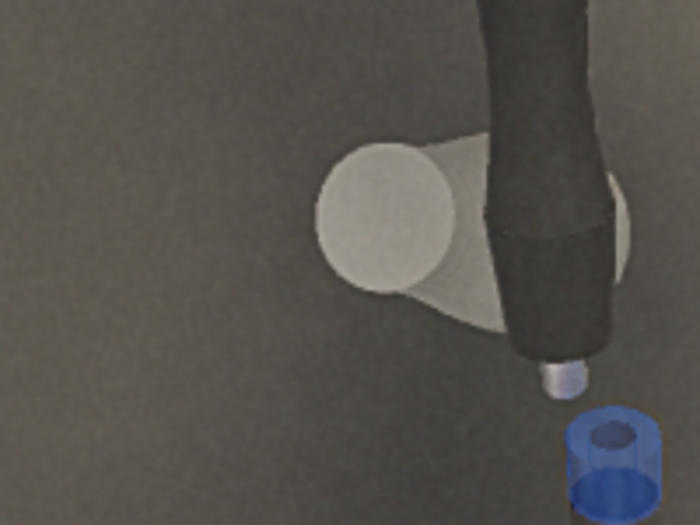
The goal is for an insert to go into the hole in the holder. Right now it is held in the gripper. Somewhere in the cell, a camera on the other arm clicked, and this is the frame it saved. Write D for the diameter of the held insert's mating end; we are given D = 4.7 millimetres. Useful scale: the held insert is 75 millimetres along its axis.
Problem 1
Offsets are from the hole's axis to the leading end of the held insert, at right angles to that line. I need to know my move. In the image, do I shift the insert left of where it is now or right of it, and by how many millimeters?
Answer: Right of it, 5 mm
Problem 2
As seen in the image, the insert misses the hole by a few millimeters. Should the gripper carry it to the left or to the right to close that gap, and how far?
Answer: To the right, 5 mm
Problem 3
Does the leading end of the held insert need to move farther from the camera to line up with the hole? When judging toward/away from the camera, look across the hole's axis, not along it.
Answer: no
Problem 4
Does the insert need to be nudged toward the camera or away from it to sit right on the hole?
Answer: Toward it
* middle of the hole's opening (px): [612, 435]
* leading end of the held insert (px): [564, 387]
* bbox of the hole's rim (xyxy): [589, 420, 636, 450]
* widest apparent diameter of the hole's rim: 47 px
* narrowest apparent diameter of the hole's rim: 29 px
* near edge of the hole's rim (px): [613, 450]
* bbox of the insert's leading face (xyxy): [545, 376, 584, 399]
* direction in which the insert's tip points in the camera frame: [0.11, 0.90, 0.42]
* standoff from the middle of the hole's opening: 4 mm
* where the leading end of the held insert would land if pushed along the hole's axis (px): [566, 417]
